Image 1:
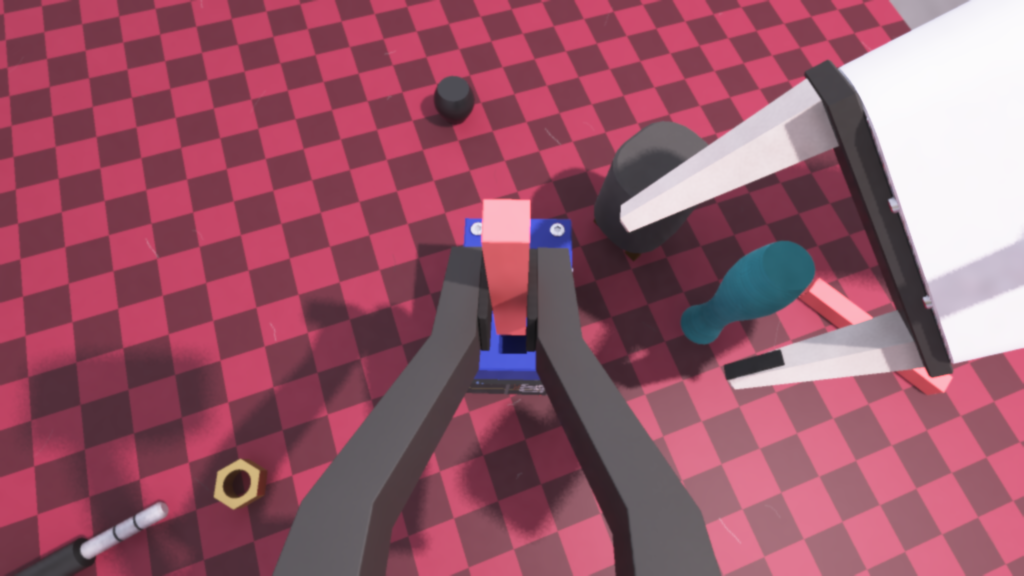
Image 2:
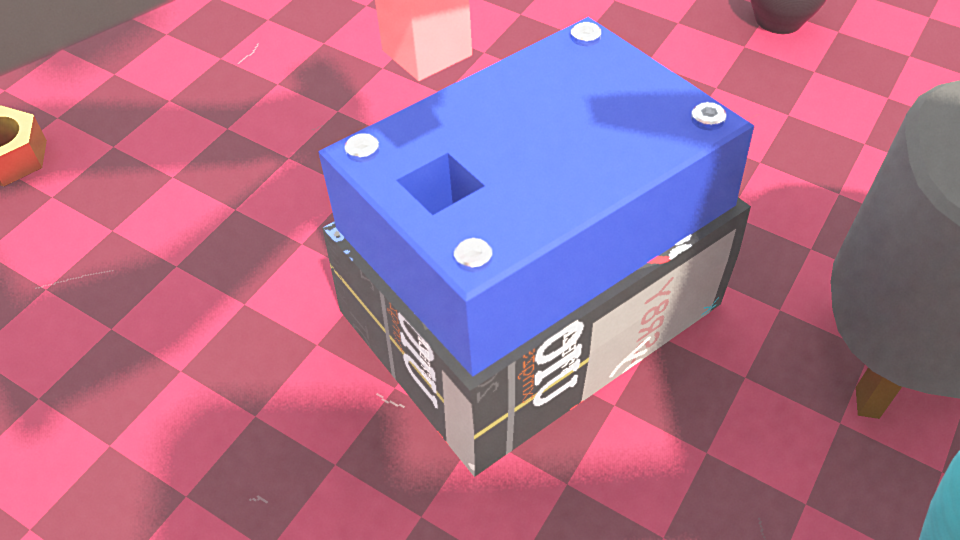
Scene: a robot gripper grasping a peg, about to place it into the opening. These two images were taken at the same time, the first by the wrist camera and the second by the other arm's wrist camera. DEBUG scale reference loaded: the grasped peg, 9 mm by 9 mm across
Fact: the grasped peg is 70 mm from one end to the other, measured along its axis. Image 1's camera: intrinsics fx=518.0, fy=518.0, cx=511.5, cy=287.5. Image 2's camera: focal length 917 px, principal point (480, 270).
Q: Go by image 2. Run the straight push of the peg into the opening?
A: Yes. It's lined up and straight, so push it straight in.

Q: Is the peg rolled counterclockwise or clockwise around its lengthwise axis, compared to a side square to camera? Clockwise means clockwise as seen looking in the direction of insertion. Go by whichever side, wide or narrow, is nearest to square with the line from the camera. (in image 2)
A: Counterclockwise
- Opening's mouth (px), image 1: (513, 339)
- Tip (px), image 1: (511, 321)
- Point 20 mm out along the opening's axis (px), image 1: (511, 325)
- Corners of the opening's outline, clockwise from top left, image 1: (499, 325), (527, 326), (527, 354), (498, 353)
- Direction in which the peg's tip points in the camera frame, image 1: [0.01, 0.33, 0.94]
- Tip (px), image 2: (427, 53)
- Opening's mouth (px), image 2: (440, 183)
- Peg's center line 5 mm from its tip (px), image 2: (424, 23)
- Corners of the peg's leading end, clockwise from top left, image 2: (382, 51), (434, 27), (472, 56), (418, 82)
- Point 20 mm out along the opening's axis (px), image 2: (429, 81)
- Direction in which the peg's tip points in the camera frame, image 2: [0.04, 0.65, 0.76]
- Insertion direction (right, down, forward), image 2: [0.04, 0.66, 0.75]
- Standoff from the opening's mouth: 24.7 mm
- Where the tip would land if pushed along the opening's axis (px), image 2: (440, 182)
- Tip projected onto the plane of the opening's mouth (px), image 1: (512, 339)

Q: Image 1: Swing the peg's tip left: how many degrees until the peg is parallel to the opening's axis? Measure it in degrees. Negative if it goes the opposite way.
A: -0.4
